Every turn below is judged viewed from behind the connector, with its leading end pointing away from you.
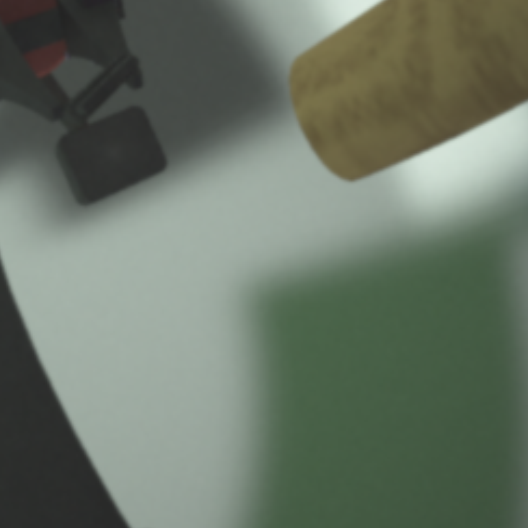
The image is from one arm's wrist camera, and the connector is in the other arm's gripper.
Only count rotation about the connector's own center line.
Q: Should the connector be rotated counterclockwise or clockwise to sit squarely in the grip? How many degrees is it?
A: 22° counterclockwise
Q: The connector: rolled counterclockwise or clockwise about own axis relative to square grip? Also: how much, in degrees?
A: 22° clockwise
